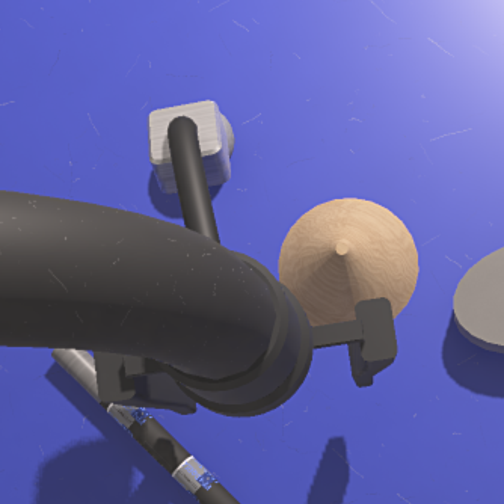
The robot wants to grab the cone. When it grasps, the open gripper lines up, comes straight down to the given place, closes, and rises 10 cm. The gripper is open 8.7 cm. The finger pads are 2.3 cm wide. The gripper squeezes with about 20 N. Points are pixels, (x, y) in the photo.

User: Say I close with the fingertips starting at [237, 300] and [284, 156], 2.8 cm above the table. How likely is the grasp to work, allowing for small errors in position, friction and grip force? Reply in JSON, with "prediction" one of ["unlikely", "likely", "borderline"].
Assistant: {"prediction": "unlikely"}
